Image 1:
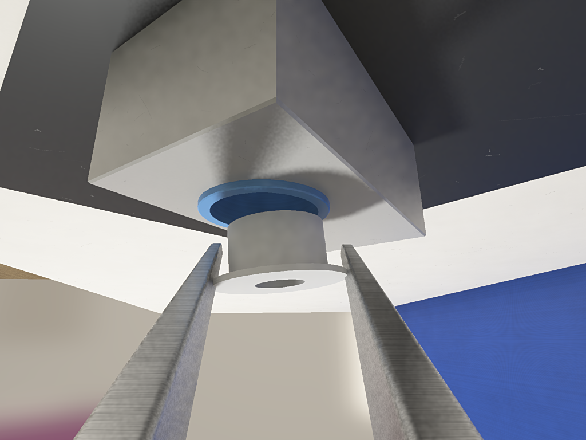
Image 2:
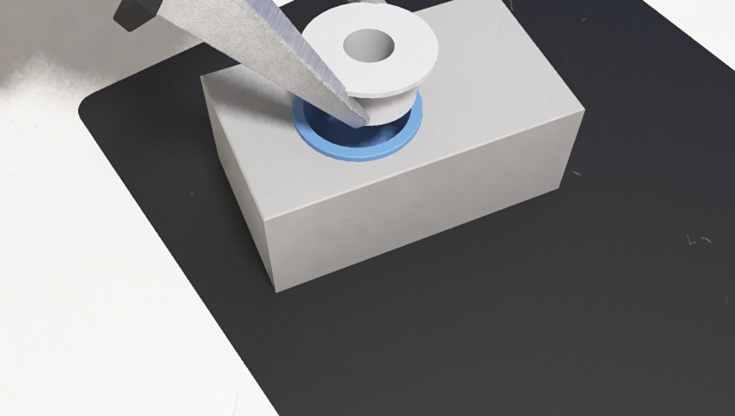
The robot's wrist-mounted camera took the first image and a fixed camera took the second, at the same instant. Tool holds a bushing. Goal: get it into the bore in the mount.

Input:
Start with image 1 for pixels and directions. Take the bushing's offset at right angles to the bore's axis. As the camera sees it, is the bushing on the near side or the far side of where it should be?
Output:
the far side
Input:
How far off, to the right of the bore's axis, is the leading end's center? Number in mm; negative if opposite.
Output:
3.9
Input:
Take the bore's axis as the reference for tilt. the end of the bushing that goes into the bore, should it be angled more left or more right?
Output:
right
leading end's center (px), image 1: (275, 227)
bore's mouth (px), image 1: (264, 213)
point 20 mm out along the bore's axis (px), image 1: (264, 269)
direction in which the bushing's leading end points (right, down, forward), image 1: [-0.09, -0.94, 0.32]
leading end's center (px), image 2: (367, 90)
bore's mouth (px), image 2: (357, 105)
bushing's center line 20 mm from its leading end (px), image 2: (368, 46)
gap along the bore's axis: 4.2 mm
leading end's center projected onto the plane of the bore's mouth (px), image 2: (367, 98)
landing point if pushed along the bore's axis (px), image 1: (275, 216)
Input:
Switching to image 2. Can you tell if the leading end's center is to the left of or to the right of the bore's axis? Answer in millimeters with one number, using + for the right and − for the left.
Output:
3.7
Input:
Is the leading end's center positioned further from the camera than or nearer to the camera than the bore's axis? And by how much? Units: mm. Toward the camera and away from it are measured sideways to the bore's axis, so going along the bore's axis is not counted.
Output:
further, 3.2 mm
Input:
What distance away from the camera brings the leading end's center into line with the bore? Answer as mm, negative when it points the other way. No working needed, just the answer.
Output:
-3.2
